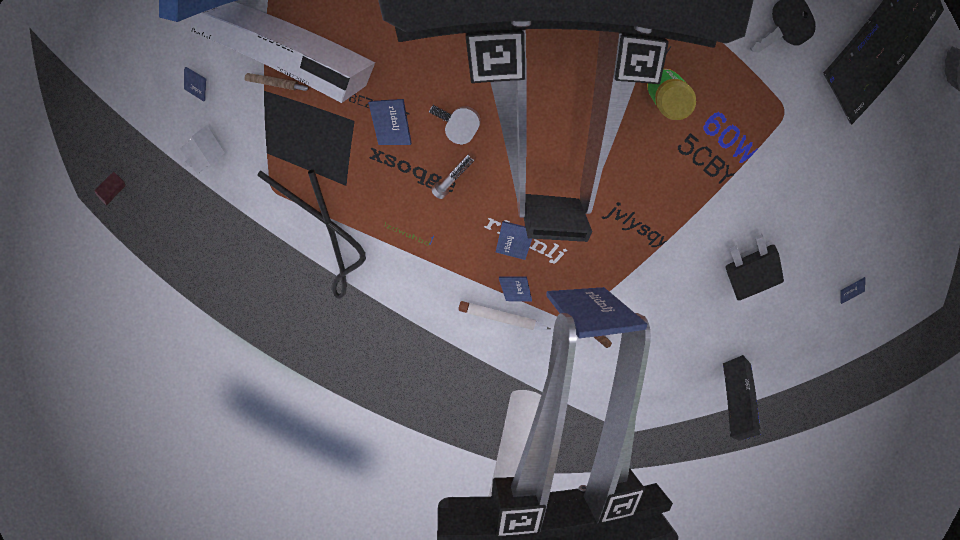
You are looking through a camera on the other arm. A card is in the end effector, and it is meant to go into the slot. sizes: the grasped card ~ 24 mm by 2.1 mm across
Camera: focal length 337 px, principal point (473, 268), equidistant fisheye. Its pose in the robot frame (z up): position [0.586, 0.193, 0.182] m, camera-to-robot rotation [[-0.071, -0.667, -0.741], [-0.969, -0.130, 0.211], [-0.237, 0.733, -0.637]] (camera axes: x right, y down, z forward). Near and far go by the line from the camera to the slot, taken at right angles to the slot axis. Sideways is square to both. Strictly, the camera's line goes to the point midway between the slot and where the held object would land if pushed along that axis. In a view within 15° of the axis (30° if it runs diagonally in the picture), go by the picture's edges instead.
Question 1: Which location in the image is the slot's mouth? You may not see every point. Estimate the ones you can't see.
(560, 234)

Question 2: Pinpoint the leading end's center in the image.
(576, 291)

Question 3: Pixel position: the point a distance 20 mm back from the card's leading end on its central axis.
(598, 314)

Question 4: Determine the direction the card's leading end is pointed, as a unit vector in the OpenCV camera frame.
[-0.11, -0.32, 0.94]

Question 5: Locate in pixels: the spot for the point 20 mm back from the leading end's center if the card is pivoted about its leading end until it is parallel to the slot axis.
(587, 337)

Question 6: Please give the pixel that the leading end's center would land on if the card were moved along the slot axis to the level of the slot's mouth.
(560, 235)

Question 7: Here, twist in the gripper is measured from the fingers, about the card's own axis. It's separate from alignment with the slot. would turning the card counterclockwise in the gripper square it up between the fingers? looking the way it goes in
no

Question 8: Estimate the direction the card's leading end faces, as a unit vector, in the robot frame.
[-0.48, 0.35, -0.81]

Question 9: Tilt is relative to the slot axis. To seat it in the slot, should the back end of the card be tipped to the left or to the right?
left

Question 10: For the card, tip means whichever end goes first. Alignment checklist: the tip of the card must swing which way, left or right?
right

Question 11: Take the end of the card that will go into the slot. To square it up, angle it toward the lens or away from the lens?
Toward the lens

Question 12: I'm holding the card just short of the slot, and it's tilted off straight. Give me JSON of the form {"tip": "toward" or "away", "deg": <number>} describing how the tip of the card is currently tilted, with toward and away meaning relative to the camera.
{"tip": "away", "deg": 27.4}

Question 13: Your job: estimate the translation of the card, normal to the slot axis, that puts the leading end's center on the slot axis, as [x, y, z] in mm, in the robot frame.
[0.4, 0.0, 0.0]

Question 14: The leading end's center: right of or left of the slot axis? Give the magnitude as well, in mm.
0 mm

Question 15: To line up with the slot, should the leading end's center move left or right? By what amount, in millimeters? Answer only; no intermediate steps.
0 mm

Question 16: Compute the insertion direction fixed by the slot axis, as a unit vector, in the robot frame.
[0.03, 0.26, -0.96]

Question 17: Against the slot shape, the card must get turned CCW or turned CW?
CW

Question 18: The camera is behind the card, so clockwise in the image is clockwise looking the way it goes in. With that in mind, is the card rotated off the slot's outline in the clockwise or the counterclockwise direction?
It's rotated off in the counterclockwise direction.

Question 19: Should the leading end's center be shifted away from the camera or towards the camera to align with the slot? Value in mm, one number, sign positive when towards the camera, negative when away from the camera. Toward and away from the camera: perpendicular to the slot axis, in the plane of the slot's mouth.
0
